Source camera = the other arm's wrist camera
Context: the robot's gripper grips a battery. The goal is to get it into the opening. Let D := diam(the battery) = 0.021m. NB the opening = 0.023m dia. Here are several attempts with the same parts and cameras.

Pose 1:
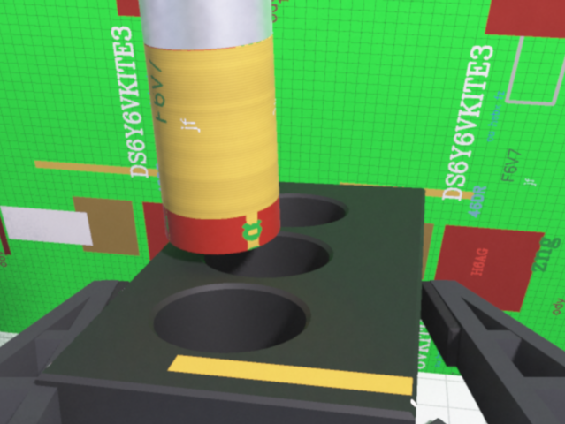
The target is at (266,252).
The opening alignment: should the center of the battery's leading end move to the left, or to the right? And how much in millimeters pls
Right, 7.9 mm

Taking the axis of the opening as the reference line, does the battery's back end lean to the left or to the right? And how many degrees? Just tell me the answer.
Left, 2°

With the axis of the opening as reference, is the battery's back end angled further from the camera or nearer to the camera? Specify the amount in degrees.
Nearer, 6°

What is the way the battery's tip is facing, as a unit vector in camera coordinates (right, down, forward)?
[0.05, 0.89, 0.46]

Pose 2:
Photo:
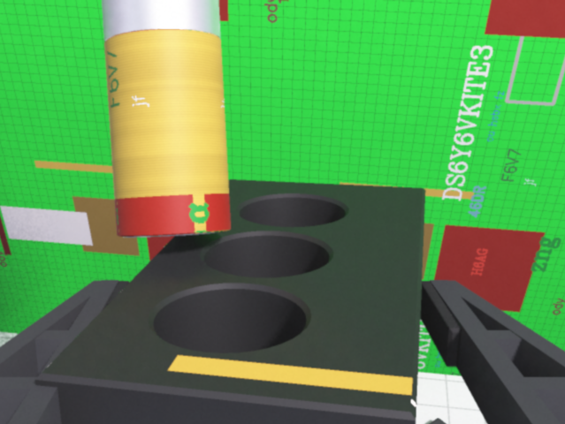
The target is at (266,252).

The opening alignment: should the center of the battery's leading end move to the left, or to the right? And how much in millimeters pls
Right, 16.8 mm

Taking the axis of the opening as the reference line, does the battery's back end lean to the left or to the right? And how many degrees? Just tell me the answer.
Left, 1°

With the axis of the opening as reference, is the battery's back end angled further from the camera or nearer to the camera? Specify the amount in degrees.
Further, 17°

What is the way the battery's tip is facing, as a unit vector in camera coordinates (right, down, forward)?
[0.05, 1.00, 0.08]

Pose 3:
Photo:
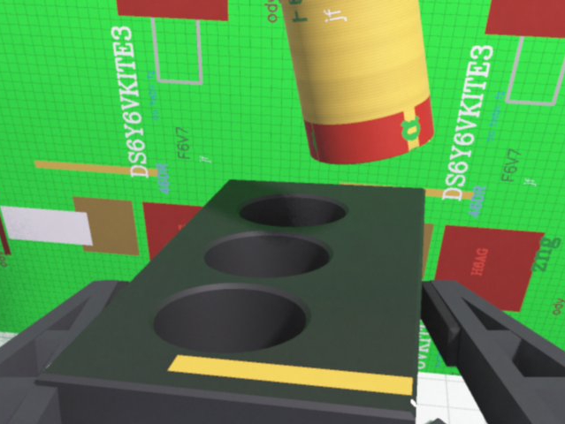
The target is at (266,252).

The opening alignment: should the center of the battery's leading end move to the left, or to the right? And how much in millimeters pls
Left, 18.1 mm

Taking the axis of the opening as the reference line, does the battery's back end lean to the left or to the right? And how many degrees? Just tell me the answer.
Left, 11°

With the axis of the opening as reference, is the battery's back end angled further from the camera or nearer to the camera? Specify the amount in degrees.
Nearer, 4°

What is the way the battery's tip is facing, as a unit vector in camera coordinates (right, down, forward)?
[0.21, 0.89, 0.40]

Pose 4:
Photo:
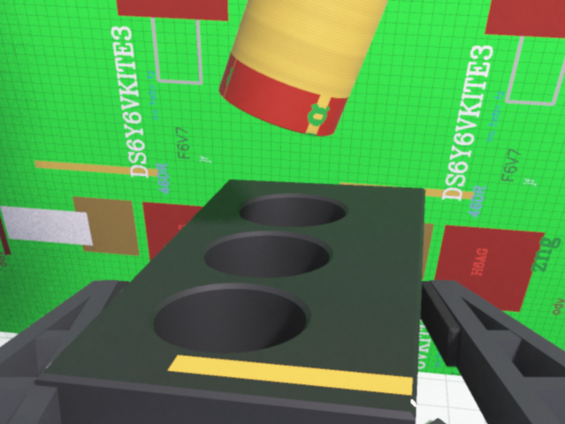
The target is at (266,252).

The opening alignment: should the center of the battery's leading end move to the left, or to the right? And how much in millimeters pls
Left, 1.9 mm

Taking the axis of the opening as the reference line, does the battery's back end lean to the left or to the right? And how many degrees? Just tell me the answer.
Right, 20°

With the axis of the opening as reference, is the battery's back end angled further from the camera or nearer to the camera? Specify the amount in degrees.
Nearer, 4°

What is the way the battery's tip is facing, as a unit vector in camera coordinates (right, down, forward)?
[-0.33, 0.85, 0.41]

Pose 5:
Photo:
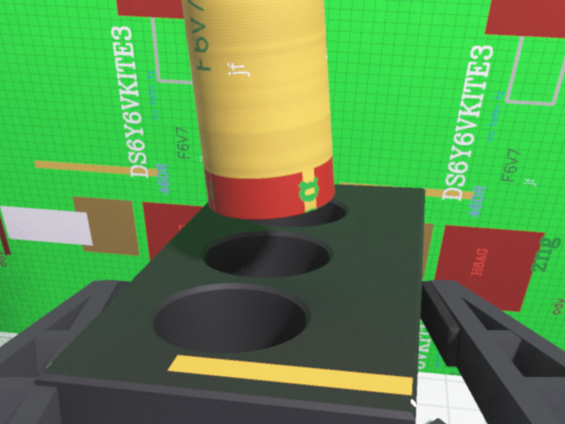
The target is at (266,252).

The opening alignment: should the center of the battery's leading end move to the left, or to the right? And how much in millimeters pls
Left, 0.9 mm

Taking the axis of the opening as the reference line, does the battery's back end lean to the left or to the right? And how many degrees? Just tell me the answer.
Left, 5°

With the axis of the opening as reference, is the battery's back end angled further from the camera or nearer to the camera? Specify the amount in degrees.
Nearer, 3°

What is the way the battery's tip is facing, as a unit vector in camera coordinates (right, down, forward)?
[0.10, 0.91, 0.41]

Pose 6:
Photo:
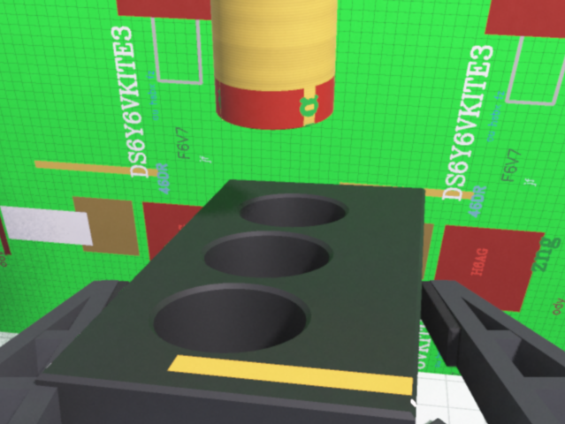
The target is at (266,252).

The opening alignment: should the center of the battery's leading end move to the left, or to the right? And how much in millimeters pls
Left, 1.6 mm

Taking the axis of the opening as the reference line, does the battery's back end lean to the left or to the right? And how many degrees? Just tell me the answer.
0°

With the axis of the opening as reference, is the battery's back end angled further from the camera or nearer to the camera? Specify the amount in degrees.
Nearer, 10°

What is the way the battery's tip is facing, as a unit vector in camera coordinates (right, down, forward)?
[0.02, 0.86, 0.51]

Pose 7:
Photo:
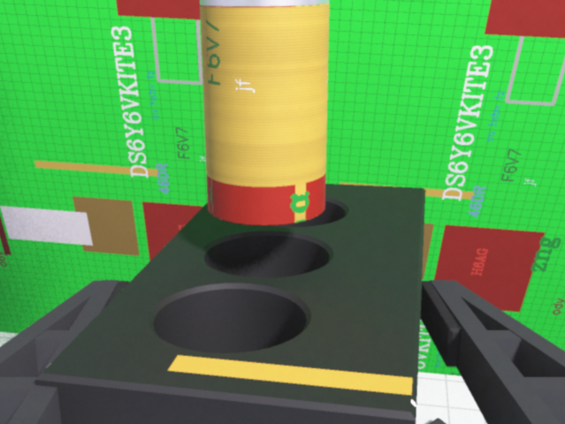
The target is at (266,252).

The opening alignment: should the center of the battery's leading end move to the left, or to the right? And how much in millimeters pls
0.0 mm

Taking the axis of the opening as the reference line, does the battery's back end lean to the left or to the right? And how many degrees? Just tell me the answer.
0°

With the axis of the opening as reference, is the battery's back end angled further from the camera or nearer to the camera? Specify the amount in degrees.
0°

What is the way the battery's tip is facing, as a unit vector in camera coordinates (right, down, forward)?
[0.01, 0.93, 0.36]

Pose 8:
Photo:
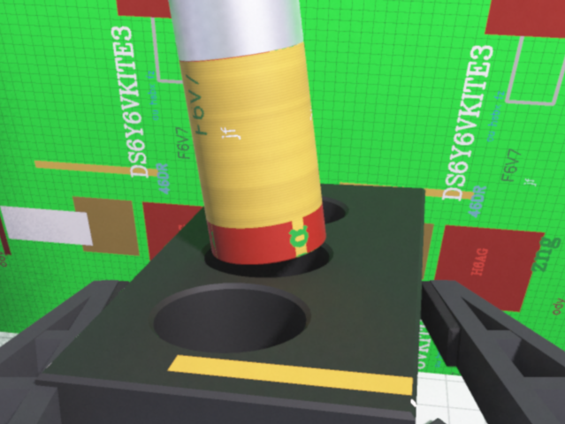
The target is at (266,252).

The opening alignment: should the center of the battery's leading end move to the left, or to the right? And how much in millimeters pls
Left, 0.4 mm

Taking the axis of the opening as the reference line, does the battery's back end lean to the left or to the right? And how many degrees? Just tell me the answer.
Left, 7°

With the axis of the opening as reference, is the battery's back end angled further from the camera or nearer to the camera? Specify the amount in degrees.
0°

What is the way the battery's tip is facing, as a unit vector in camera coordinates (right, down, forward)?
[0.14, 0.93, 0.35]
